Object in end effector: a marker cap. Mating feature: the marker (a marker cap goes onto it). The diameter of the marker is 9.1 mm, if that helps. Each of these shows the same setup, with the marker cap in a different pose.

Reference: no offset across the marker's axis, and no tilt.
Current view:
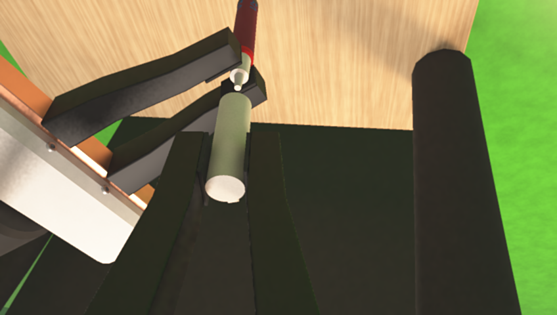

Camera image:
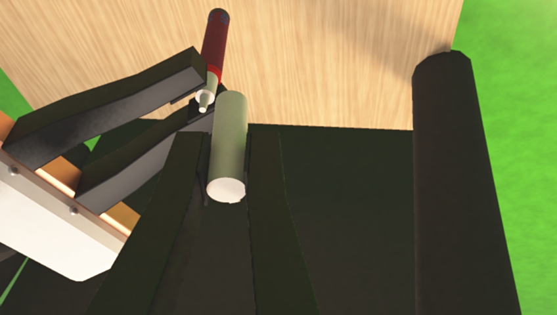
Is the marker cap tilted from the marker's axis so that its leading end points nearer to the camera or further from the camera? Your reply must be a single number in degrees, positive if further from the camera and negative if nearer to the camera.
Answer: -1
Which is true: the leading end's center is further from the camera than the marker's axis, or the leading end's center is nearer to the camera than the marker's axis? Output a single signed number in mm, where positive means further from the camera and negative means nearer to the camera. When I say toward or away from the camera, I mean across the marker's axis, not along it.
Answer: -8
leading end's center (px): (231, 102)
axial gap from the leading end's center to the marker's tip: 2 mm

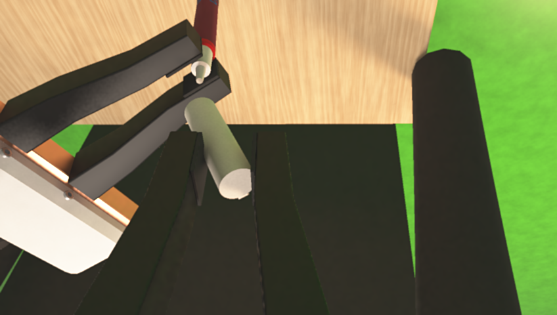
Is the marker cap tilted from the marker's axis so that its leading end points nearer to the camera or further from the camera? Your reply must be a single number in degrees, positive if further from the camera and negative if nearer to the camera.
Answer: 6
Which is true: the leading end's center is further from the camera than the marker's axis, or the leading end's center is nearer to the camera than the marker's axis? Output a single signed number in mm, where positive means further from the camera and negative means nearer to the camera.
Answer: 6
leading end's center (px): (200, 111)
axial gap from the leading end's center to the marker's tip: 13 mm

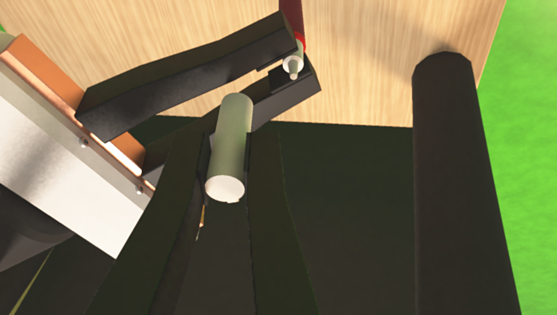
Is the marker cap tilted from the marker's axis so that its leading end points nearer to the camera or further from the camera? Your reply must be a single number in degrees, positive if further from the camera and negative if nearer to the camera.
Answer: 0
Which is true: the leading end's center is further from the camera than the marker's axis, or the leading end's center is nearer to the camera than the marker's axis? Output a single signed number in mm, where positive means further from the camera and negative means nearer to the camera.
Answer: 14
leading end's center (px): (237, 105)
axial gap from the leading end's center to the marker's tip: 1 mm

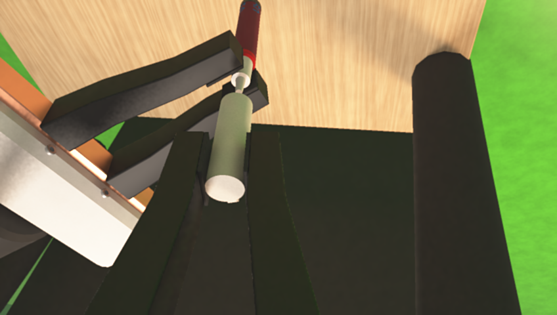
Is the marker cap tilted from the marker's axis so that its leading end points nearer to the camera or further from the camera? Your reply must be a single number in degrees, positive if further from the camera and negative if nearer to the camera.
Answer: 0
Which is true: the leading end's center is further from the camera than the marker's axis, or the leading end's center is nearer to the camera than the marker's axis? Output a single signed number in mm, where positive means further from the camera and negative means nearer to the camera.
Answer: 0
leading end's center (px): (236, 105)
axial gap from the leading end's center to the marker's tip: 8 mm

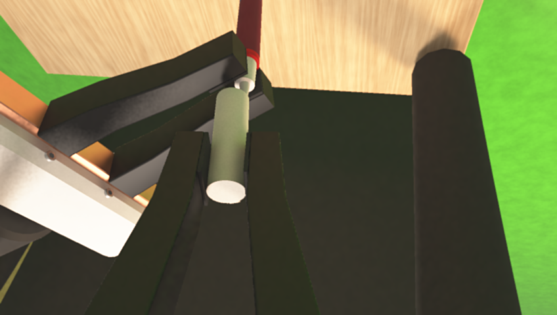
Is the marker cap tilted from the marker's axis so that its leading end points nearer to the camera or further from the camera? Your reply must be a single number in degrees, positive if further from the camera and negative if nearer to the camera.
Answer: 2
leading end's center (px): (232, 99)
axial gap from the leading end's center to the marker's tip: 0 mm

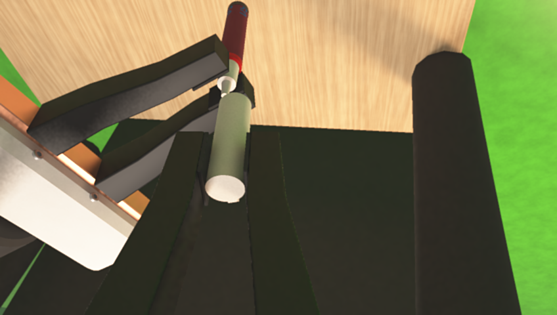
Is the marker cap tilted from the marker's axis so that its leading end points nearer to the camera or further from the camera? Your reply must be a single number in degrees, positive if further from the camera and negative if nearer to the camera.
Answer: 0
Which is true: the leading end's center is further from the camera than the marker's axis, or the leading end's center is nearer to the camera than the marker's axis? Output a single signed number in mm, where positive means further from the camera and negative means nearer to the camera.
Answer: -2
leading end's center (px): (235, 105)
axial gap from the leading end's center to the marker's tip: 8 mm
